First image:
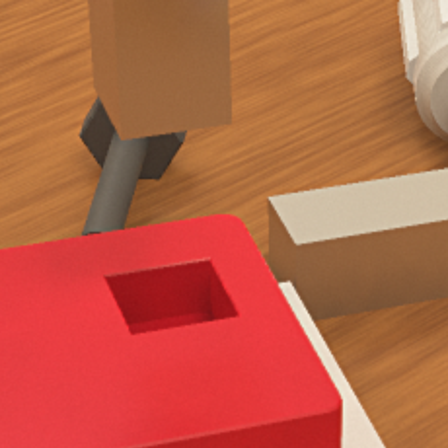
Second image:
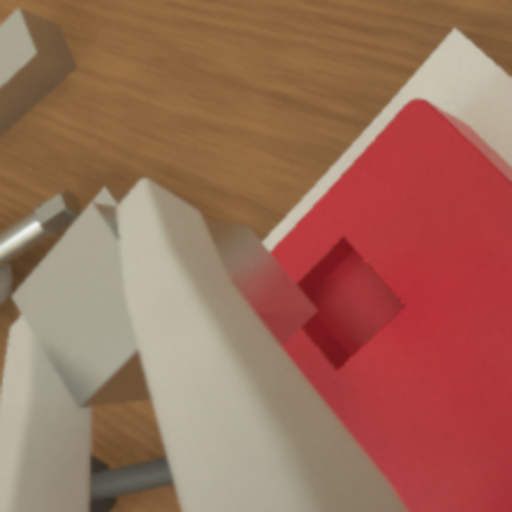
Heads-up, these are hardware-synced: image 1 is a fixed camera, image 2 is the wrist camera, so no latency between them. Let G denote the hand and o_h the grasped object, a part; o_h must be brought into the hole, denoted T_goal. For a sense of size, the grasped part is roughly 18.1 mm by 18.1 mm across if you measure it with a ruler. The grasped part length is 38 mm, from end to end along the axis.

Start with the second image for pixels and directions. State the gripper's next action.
It's lined up and straight, so push it straight in.
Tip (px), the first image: [162, 105]
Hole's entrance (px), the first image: [171, 295]
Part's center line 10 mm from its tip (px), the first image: [159, 49]
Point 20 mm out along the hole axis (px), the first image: [166, 194]
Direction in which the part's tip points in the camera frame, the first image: [-0.04, 0.78, 0.62]
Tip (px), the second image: [244, 306]
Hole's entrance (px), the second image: [339, 303]
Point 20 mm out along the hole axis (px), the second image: [292, 305]
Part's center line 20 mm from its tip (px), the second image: [170, 307]
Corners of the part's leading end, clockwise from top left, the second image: [248, 226], [318, 310], [240, 386], [177, 301]
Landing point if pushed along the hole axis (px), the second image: [340, 303]
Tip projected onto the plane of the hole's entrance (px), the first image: [171, 295]
